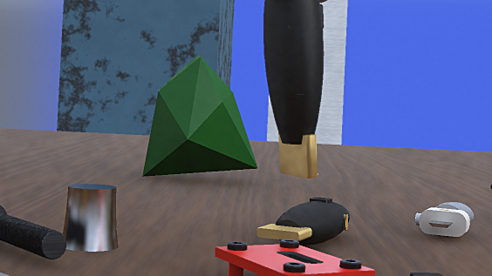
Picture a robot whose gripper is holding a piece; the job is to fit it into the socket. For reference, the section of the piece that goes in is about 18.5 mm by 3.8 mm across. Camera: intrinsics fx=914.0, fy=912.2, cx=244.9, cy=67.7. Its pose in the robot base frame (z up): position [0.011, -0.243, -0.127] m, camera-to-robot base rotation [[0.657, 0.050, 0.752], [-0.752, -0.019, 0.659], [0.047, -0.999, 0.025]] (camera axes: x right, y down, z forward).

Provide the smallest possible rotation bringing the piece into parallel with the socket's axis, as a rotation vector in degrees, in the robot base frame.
[2, 6, 0]
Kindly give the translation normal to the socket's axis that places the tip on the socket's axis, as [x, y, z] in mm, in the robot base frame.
[1.9, -0.5, 0.0]
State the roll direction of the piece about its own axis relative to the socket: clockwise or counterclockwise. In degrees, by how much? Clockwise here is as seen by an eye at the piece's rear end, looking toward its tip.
2° counterclockwise
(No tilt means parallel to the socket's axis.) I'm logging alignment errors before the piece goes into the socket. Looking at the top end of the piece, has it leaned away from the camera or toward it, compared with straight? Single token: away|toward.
toward
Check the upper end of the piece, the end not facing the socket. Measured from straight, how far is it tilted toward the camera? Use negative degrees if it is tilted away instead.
3°
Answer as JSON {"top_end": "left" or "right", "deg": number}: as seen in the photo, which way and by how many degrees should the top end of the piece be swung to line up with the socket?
{"top_end": "right", "deg": 5}
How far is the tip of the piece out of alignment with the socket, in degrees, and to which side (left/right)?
5 degrees, right
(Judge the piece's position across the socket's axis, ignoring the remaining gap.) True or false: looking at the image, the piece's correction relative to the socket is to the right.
True
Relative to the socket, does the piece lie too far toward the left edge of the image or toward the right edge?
It lies too far toward the left edge.
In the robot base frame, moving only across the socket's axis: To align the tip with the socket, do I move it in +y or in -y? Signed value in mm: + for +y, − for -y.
-0.5
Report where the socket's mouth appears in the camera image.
(299, 257)
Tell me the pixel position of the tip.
(298, 175)
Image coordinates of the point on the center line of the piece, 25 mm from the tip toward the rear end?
(295, 98)
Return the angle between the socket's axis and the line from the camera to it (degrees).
80
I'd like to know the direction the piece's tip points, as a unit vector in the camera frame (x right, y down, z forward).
[0.04, 1.00, 0.03]
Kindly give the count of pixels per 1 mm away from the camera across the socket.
0.5
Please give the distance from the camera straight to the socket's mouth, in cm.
30.5 cm
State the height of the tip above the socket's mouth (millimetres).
26.7
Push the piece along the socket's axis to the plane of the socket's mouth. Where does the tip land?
(294, 257)
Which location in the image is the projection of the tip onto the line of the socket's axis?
(303, 175)
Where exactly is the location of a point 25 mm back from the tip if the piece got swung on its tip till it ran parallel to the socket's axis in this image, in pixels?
(302, 98)
